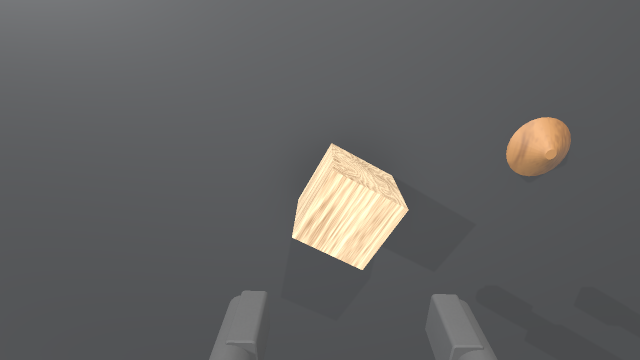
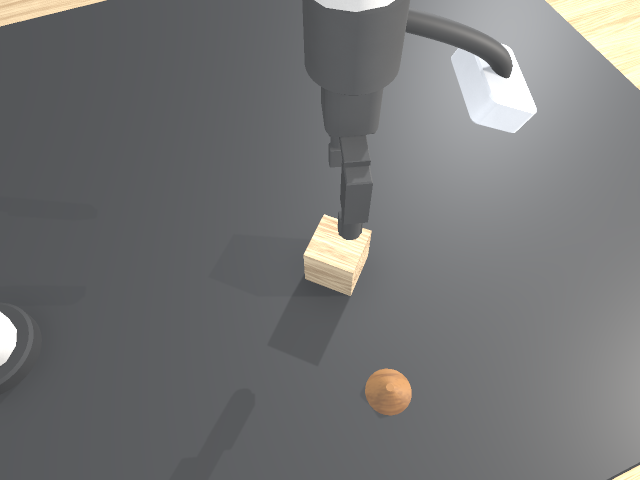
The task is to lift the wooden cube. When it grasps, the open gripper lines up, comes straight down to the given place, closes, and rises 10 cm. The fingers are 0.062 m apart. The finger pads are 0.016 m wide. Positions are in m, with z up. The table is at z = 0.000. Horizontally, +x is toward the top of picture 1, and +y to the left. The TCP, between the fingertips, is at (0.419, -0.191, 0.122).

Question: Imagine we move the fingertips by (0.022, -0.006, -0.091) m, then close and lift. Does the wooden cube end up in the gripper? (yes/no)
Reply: no
